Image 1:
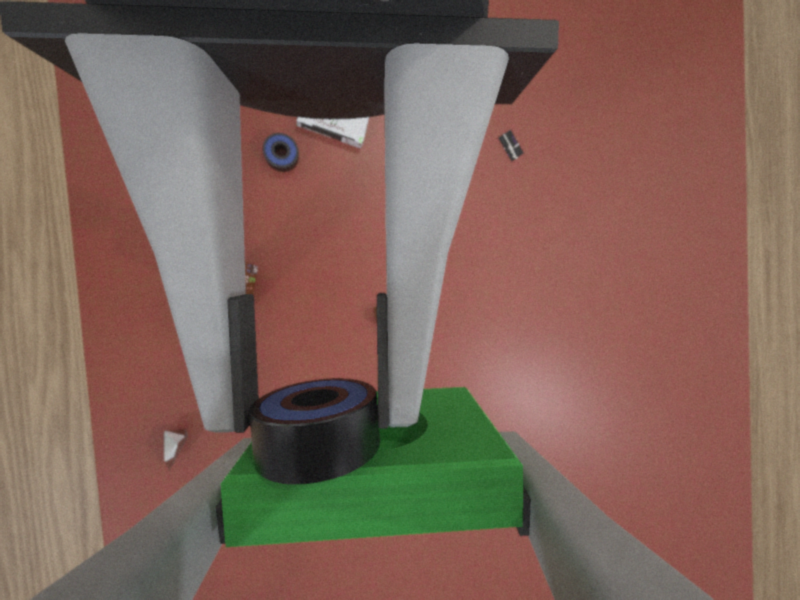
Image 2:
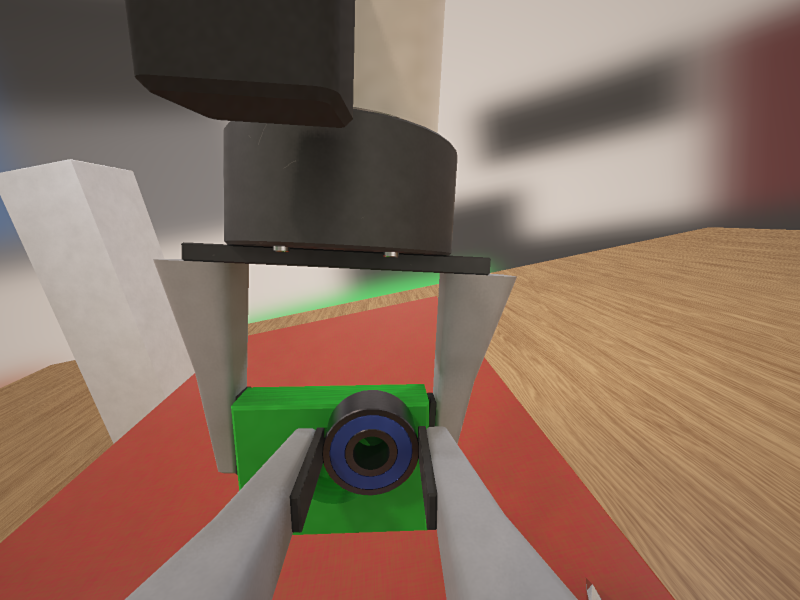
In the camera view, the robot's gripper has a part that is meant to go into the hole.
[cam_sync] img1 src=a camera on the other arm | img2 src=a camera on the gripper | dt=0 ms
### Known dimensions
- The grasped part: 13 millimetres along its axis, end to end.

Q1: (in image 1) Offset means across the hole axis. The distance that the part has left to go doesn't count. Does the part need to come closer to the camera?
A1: No.
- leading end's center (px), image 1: (319, 447)
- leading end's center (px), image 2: (371, 430)
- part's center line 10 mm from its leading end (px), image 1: (316, 407)
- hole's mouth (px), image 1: (375, 424)
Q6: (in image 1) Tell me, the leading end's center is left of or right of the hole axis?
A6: left
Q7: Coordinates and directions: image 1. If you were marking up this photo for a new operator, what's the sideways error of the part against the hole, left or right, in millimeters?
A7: Left, 14.7 mm
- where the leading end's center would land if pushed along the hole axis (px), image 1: (319, 452)
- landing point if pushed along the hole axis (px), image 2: (371, 428)
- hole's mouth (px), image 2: (333, 466)
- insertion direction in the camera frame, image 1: [0.03, 1.00, 0.09]
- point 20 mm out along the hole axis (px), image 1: (373, 355)
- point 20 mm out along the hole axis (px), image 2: (323, 510)
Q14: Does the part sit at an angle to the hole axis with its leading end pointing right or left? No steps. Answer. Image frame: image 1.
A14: right
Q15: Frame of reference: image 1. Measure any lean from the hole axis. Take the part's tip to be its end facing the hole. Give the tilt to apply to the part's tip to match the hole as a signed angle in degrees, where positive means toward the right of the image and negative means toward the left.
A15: -2.1°
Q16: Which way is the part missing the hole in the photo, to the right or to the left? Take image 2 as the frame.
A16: It's missing it to the right.
